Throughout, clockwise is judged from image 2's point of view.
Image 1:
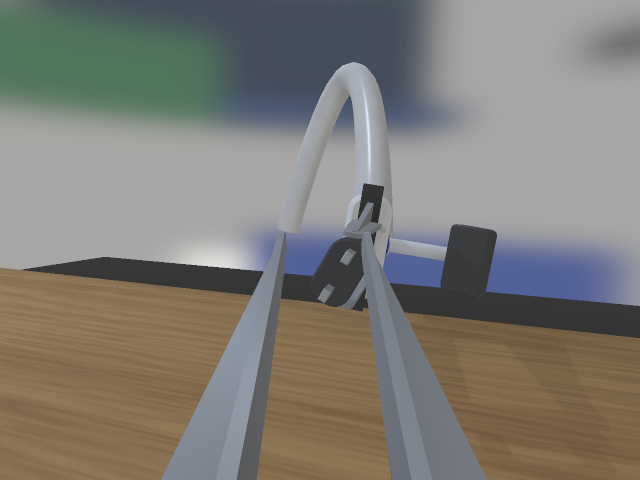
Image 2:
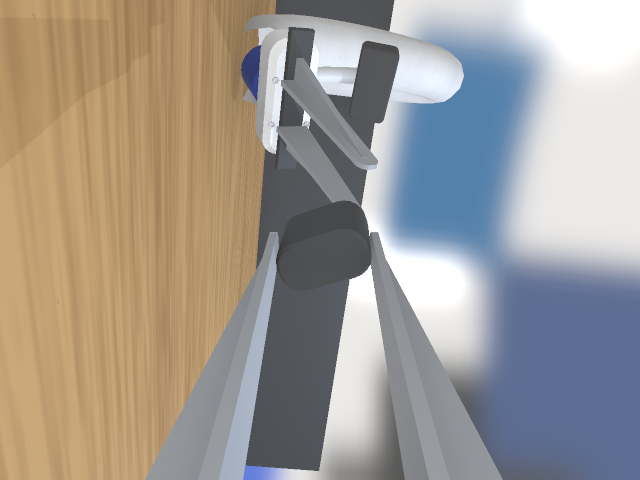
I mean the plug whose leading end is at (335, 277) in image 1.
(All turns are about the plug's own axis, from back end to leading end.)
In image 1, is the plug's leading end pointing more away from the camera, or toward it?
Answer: toward
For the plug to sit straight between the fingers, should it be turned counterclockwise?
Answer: no
